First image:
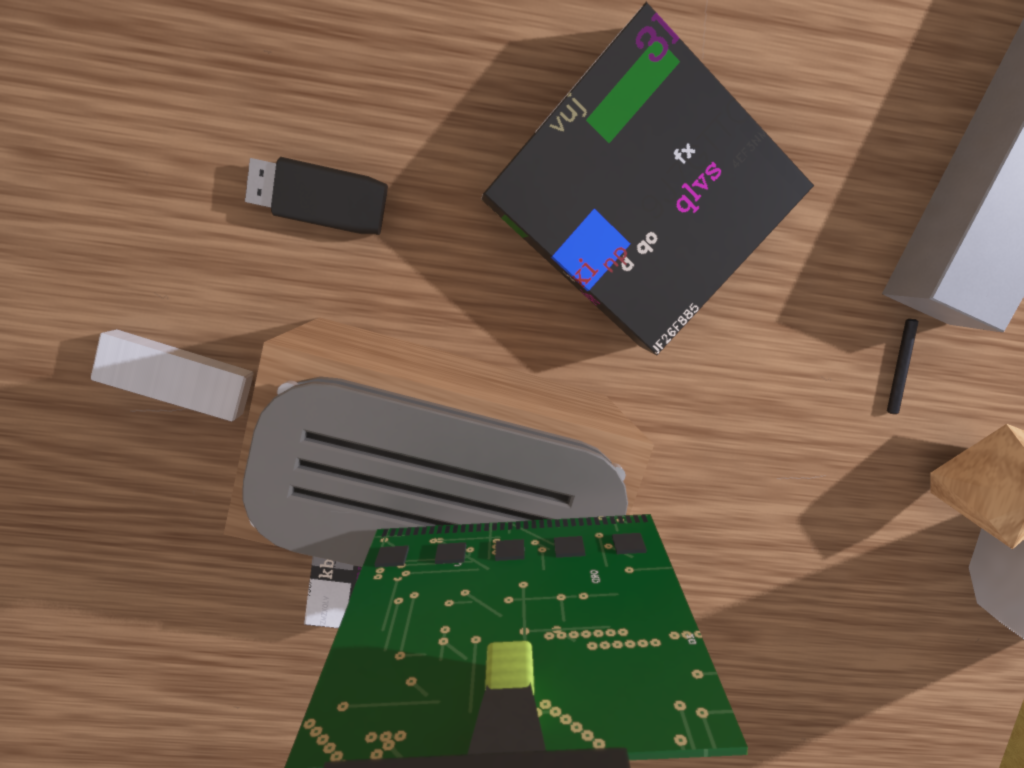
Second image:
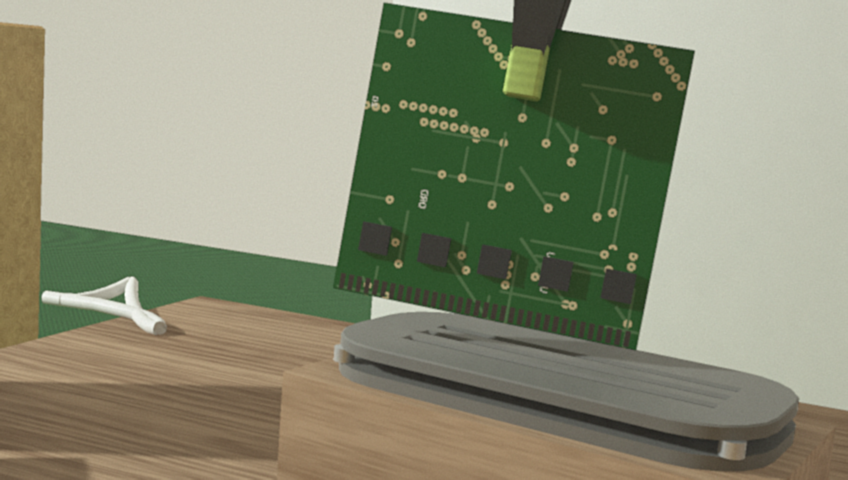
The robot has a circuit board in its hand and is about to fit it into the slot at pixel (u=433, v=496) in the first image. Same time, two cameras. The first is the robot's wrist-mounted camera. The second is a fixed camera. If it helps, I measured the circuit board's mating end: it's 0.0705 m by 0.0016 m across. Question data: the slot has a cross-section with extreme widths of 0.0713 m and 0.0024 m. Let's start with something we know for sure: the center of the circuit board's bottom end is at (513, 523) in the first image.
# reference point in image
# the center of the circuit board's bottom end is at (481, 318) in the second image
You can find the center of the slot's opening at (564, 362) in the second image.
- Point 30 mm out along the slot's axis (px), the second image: (577, 226)
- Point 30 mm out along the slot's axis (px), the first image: (426, 552)
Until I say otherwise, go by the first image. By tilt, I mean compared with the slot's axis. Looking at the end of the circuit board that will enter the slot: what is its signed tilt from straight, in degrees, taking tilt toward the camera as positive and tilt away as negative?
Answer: 6°
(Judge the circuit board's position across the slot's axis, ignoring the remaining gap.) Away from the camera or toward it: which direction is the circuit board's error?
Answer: Away from the camera.
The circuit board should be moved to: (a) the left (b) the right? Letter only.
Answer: a
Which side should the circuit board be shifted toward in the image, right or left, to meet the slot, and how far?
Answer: Left, 20.4 mm
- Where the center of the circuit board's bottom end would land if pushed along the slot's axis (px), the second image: (478, 343)
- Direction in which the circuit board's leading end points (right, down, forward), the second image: [-0.18, 0.98, 0.06]
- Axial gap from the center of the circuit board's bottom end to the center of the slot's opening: 5.9 mm
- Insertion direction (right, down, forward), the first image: [-0.08, -0.21, 0.97]
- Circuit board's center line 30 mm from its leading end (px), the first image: (513, 601)
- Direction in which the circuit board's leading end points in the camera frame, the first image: [0.00, -0.32, 0.95]
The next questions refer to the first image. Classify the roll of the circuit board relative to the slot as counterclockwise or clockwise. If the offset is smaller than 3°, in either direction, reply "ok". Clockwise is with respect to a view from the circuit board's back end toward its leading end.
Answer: Counterclockwise
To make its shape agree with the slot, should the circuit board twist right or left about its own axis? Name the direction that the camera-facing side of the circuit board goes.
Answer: Right
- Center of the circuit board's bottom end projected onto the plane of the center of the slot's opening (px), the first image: (511, 513)
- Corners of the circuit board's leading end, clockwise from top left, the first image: (382, 528), (644, 513), (644, 519), (383, 533)
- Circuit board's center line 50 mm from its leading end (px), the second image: (521, 100)
